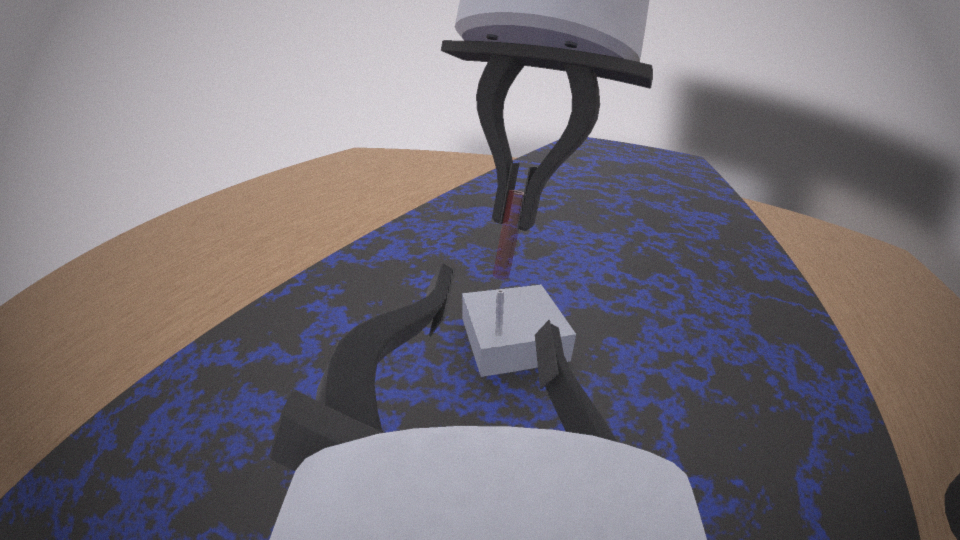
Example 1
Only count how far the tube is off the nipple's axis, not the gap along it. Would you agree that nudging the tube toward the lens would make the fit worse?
Yes

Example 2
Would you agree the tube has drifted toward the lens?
Yes

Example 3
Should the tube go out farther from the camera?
Yes

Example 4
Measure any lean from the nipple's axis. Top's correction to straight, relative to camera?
6° toward the camera.

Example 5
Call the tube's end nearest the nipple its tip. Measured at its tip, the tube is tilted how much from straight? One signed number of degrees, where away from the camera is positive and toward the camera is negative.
-6°

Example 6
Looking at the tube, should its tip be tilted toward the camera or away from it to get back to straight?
away

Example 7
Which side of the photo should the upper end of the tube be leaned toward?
The left.
